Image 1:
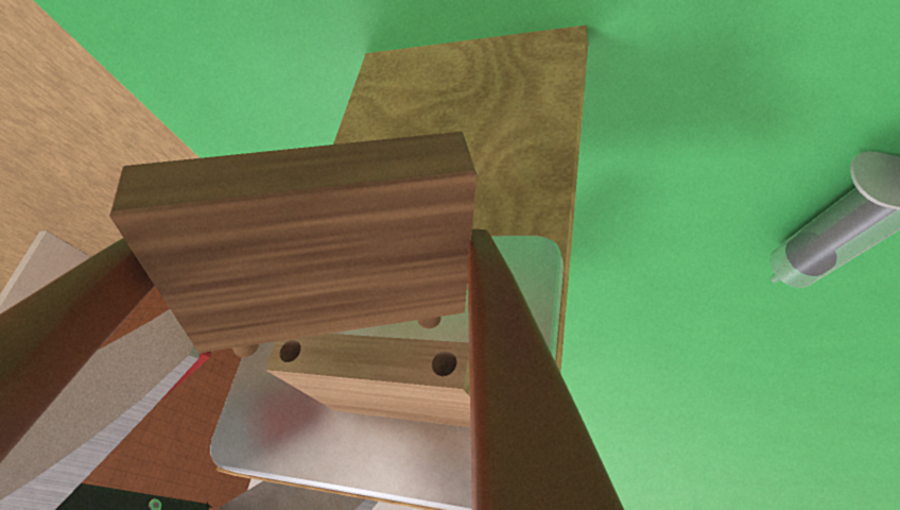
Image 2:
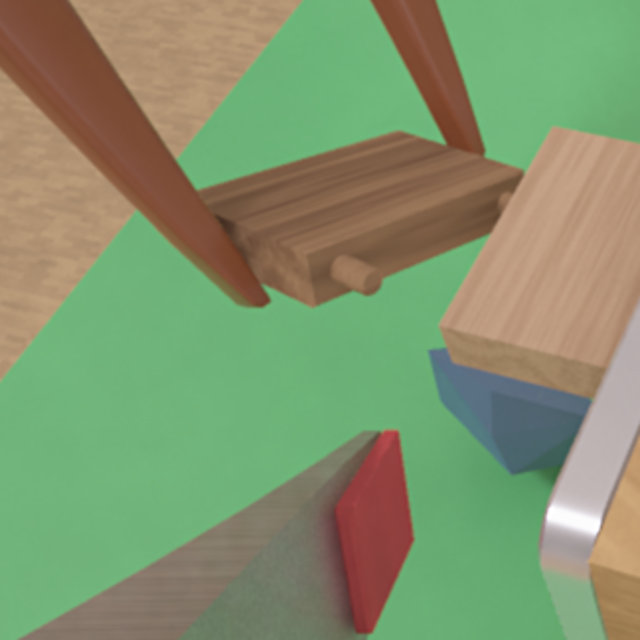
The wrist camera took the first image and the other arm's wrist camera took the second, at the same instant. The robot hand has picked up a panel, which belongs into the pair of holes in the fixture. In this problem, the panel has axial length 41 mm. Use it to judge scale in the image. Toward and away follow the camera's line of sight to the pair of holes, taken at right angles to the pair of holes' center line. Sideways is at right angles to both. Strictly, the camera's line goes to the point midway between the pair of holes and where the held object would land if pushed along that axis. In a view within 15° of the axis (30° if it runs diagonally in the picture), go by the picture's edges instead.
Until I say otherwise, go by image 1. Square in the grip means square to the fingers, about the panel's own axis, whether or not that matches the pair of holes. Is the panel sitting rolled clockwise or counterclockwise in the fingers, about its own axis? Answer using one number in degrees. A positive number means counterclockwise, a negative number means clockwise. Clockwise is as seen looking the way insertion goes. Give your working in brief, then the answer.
Across its leading end, its midline runs from (234, 349) to (440, 318)
Square in the fingers, that would run from (238, 329) to (441, 337)
So it's rolled about 13° counterclockwise
Answer: 13
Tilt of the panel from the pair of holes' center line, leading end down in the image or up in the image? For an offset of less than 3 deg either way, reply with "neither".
Down
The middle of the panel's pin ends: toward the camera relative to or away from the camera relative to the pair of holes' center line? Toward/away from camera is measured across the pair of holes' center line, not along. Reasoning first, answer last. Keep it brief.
Image 1: leading end at (340, 333), pair of holes at (363, 357)
Image 2: leading end at (460, 246), pair of holes at (504, 239)
Let g be the gap along the axis, d the offset away from image 1's camera, and s the offset downward in image 1
s ≈ -0.5 mm
In image 1 it looks 6.1 mm out along the axis: 0.54 g + 0.84 d = 6.1
In image 2 it looks 6.5 mm out along the axis: 0.92 g + 0.06 d + 0.39 s = 6.5
Solving: g = 7.1 mm, d = 2.7 mm
Answer: Away
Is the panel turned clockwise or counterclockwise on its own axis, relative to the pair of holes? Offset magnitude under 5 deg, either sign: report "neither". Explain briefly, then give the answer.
Across its leading end, its midline runs from (234, 349) to (440, 318)
Matched to the pair of holes, that would run from (244, 315) to (439, 353)
So it's rolled about 23° counterclockwise
Answer: Counterclockwise
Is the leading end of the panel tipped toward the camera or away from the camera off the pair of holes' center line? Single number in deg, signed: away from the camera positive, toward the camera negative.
9
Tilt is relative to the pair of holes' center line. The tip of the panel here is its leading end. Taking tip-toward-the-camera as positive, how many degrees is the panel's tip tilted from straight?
-9 degrees
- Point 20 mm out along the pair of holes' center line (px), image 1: (313, 314)
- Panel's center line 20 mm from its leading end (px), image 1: (324, 268)
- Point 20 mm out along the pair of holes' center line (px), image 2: (390, 212)
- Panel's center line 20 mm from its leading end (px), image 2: (377, 214)
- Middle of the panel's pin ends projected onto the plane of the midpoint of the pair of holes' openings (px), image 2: (501, 256)
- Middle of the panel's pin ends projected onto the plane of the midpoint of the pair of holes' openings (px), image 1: (356, 347)
